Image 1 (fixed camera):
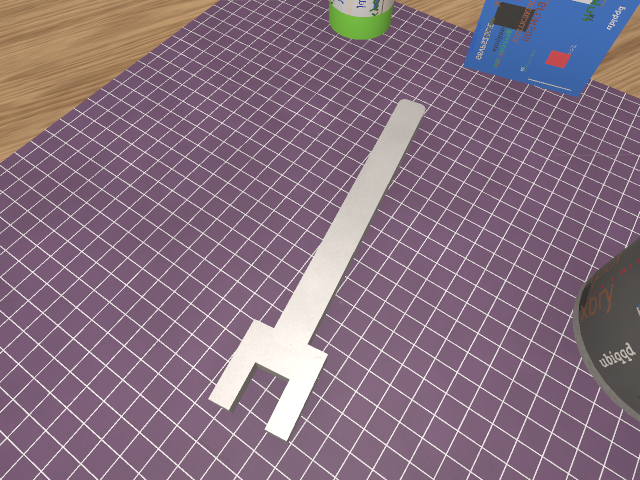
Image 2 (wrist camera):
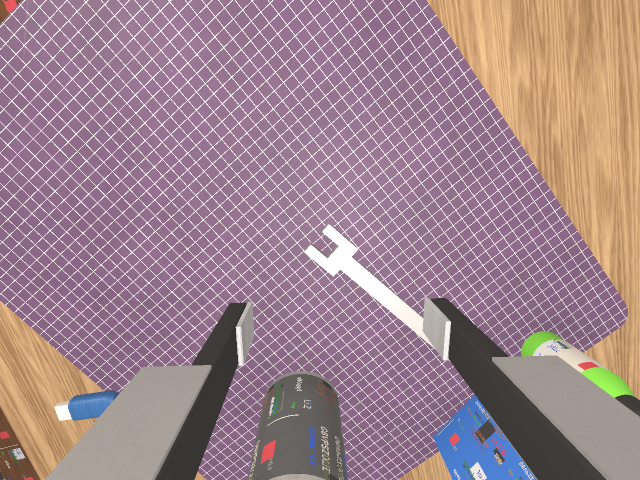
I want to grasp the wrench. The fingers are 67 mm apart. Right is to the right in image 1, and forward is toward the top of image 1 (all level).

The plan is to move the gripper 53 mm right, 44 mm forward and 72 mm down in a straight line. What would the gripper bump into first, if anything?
Nothing
